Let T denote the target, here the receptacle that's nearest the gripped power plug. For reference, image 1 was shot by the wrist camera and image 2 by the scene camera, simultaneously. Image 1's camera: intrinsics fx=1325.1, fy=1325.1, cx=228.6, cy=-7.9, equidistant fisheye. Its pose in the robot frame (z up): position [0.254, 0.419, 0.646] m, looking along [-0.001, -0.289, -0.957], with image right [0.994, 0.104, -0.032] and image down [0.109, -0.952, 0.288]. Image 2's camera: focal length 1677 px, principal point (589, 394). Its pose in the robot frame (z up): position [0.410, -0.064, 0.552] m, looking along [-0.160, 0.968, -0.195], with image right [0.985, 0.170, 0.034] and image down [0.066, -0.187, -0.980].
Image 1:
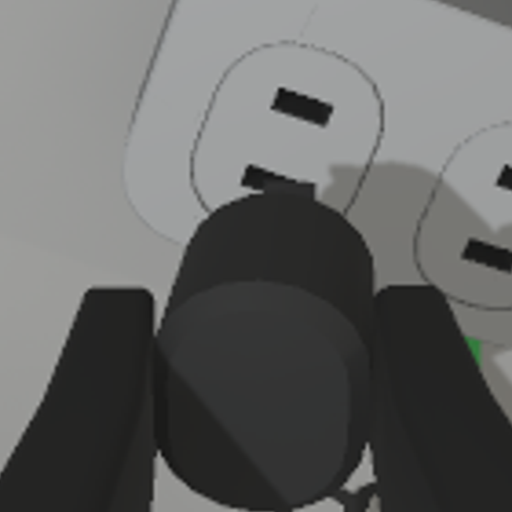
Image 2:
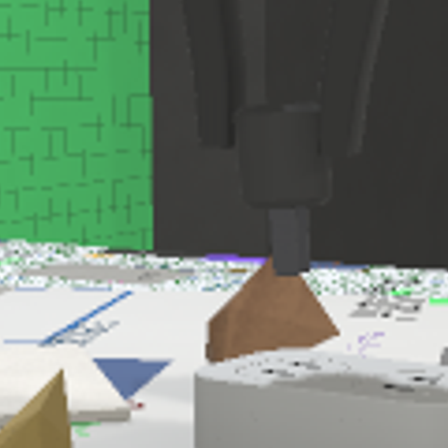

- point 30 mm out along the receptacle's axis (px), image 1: (288, 242)
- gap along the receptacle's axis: 2.5 cm
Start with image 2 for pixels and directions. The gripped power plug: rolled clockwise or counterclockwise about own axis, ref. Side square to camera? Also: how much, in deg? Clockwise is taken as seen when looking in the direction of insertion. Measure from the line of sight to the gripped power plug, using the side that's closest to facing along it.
Unclear from this view: somewhere between 31 deg clockwise and 0 deg. I'd look again from closer, or from another side.
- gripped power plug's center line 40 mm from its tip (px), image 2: (281, 115)
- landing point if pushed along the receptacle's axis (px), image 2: (293, 369)
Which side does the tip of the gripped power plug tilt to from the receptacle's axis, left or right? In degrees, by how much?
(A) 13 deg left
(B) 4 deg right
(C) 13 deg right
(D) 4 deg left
B
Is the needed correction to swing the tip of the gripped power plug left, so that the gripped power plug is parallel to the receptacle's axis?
yes
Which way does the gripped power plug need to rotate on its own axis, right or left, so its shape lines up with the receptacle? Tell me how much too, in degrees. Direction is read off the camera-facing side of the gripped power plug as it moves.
left, 20 deg
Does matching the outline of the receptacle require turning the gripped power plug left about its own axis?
yes
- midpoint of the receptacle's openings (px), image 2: (293, 369)
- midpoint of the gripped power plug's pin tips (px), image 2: (293, 274)
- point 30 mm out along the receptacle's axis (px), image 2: (293, 253)
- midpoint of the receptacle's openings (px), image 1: (286, 145)
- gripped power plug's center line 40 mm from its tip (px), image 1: (260, 400)
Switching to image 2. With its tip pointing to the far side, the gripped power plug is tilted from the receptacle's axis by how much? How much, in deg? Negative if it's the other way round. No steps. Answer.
-3
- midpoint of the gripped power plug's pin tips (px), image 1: (290, 231)
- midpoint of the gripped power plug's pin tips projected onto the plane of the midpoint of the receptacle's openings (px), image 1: (288, 152)
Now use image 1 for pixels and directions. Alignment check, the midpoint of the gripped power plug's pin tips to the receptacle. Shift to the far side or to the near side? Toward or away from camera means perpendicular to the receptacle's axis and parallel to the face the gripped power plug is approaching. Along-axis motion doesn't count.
near side
